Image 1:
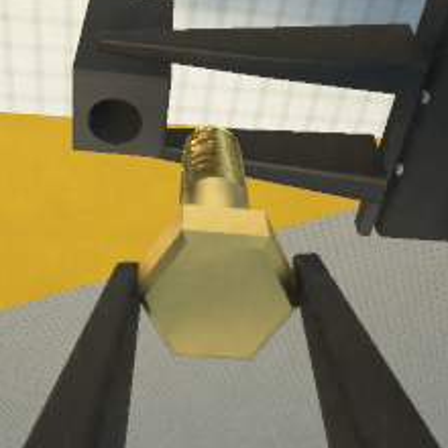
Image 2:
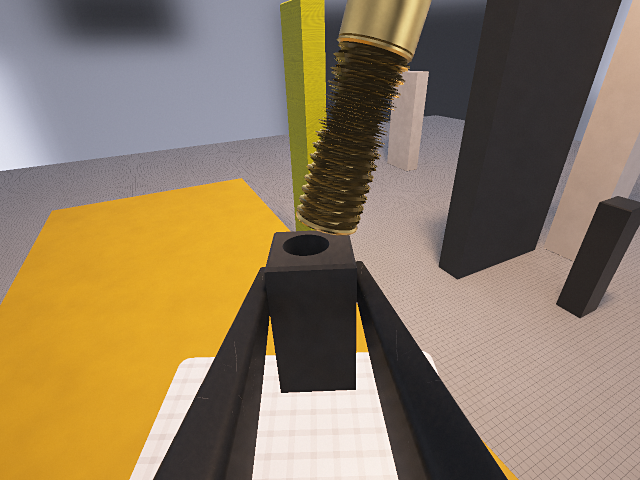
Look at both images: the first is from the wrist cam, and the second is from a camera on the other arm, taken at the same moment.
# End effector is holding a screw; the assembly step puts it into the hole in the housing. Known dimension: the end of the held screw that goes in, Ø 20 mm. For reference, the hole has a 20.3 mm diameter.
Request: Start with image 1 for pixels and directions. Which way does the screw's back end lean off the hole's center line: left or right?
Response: Left

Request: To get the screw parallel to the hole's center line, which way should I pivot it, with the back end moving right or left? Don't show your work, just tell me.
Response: Right

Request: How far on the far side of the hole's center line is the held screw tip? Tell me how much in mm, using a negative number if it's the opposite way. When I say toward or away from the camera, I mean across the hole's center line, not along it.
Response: -7

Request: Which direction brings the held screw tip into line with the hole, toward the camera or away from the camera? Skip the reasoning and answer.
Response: Away

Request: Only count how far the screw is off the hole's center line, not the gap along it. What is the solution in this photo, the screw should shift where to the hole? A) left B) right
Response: A

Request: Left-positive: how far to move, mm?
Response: 35 mm

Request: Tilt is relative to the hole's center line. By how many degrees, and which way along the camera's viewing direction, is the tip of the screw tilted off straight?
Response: 17° away from the camera
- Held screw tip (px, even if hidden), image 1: [211, 152]
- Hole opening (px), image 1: [114, 122]
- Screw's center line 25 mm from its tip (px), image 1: [213, 179]
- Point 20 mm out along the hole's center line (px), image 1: [110, 154]
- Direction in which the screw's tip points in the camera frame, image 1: [-0.03, -0.41, 0.91]
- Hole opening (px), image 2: [306, 244]
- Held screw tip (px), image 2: [326, 222]
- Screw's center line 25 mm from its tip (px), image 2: [349, 140]
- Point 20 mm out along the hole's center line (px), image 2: [303, 200]
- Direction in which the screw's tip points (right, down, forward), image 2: [-0.25, 0.89, 0.38]
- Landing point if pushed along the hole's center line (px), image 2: [328, 289]
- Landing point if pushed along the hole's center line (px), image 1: [209, 112]
